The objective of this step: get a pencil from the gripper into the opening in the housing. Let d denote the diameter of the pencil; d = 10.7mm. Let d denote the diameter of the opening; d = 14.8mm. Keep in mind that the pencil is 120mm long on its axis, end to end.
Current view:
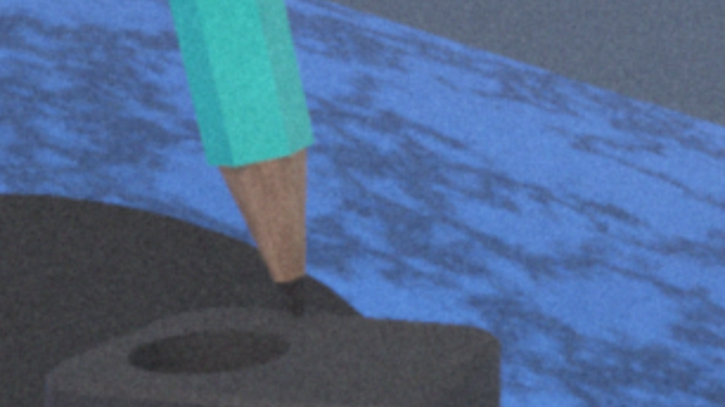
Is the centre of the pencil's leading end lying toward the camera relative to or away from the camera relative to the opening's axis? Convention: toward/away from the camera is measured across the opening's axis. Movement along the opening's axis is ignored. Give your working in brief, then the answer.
Leading end at (298, 316), opening at (209, 351)
Gap along the axis ≈ 0.2 mm
Pushed straight in, it lands at (298, 318)
Its miss has a component of 26.7 px away from the camera
Scale that way ≈ 2.58 px/mm
Offset = 26.7 / 2.58 = 10.3 mm
Answer: away
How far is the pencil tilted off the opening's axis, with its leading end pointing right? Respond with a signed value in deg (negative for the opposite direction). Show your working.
Leading end at (298, 316)
20 mm back along its center line: (256, 129)
If it were straight, that would be at (292, 125)
The difference has a component of 36.6 px left
At about 10.15 px/mm, that's 36.6 / 10.15 = 3.6 mm
Its back end leans asin(3.6 / 20) = 10° that way, so its leading end points right
Answer: 10
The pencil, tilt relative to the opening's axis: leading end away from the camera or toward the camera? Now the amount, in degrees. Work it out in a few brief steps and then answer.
If it were straight, the pencil would be seen about 76° from end-on
It's seen about 74° from end-on
Its back end leans 76 - 74 = 2° toward the camera, so its leading end points away from the camera
Answer: away, 2°
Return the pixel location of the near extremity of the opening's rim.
(207, 373)
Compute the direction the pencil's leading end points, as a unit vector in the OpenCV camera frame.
[0.17, 0.96, 0.22]
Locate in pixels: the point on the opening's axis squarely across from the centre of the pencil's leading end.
(209, 348)
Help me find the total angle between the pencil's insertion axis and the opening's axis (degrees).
11°
